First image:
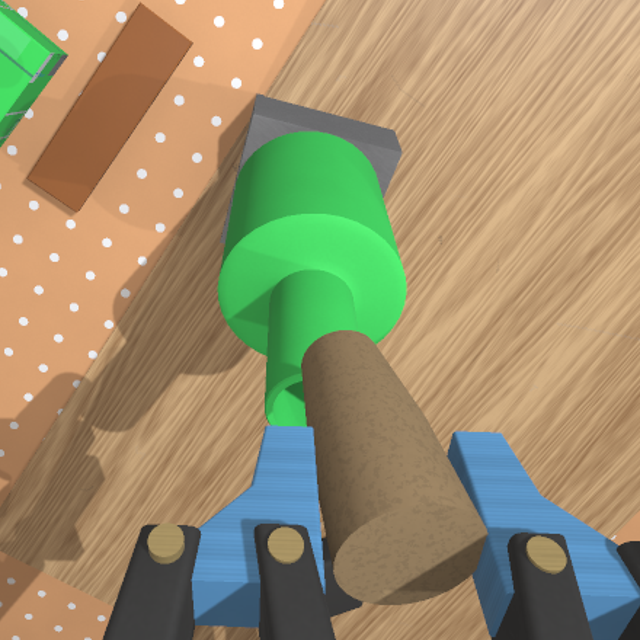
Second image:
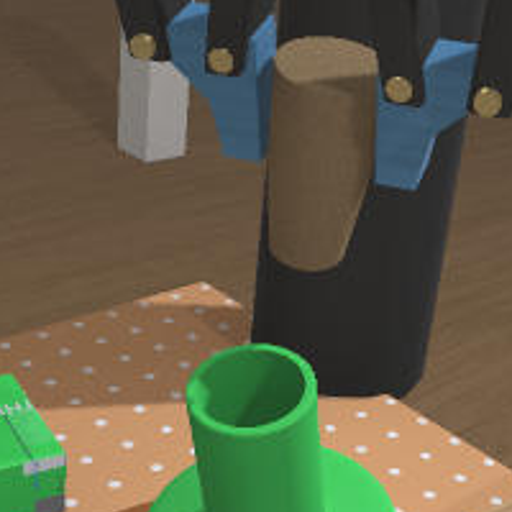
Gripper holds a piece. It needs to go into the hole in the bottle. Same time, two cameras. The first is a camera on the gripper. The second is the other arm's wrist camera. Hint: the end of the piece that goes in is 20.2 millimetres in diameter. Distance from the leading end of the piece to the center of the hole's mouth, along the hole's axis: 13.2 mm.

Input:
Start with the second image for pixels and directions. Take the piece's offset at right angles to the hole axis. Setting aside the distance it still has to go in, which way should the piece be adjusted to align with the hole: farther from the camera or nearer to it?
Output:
Nearer

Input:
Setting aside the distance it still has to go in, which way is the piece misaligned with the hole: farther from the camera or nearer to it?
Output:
Farther

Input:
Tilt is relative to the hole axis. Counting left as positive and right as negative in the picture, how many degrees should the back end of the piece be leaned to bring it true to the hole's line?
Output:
10°

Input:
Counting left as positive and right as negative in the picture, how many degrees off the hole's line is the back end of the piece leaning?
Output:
-10°

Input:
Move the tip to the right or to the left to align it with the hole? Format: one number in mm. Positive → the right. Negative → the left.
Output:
-13.4
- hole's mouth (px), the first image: (316, 411)
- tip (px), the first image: (340, 361)
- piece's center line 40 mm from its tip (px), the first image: (408, 550)
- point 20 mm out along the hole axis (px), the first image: (320, 483)
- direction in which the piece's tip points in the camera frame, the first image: [-0.10, -0.47, 0.88]
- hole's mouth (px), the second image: (250, 387)
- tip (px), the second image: (306, 246)
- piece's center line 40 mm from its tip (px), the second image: (333, 70)
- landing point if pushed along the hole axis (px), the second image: (310, 296)
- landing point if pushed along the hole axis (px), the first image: (335, 319)

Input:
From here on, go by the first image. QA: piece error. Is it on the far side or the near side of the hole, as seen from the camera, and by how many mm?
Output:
Near side, 27.7 mm

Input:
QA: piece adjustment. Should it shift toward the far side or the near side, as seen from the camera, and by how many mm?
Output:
Far side, 27.7 mm
